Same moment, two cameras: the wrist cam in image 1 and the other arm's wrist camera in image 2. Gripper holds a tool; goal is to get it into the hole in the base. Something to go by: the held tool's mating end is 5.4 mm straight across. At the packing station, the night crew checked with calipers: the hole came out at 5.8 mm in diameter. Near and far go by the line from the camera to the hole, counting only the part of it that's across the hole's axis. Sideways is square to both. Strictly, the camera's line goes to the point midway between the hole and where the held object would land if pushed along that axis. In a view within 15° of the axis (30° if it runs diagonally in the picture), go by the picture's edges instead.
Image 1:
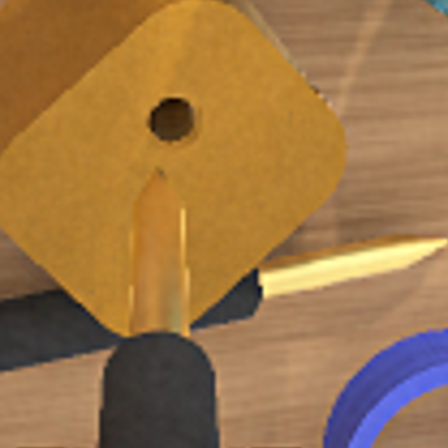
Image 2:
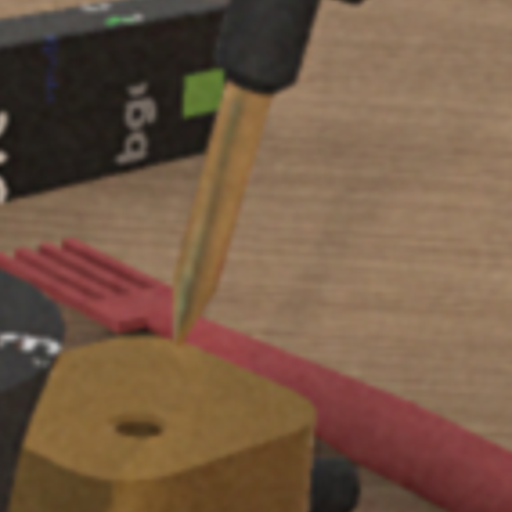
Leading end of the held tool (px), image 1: [158, 170]
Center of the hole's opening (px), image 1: [173, 122]
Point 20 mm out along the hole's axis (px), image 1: [217, 214]
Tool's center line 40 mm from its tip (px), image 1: [158, 439]
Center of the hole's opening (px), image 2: [138, 424]
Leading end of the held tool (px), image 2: [177, 345]
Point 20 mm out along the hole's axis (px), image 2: [144, 264]
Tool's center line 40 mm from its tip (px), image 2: [272, 10]
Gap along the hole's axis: 10 mm
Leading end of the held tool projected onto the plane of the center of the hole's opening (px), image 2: [173, 426]
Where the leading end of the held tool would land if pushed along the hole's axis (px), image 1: [140, 125]

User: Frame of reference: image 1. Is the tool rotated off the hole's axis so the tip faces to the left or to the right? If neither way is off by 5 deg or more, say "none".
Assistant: Right

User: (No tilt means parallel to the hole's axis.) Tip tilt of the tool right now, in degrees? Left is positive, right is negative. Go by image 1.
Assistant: -12°

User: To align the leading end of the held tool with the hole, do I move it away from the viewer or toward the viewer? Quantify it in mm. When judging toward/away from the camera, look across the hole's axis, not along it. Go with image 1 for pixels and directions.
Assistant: Away, 2 mm

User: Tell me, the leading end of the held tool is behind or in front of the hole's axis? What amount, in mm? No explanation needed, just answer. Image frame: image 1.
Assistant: In front, 2 mm
